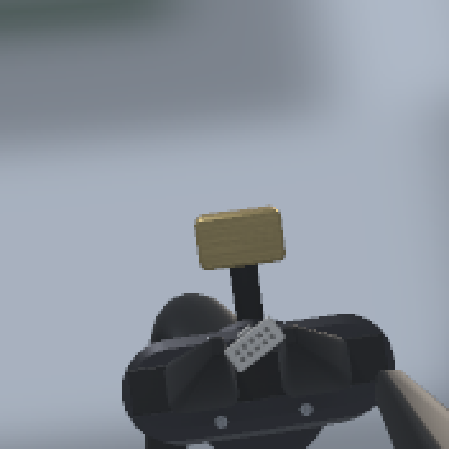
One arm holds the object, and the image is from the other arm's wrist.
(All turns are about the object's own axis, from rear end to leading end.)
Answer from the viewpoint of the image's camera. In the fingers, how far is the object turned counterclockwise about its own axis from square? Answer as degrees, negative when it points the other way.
+29
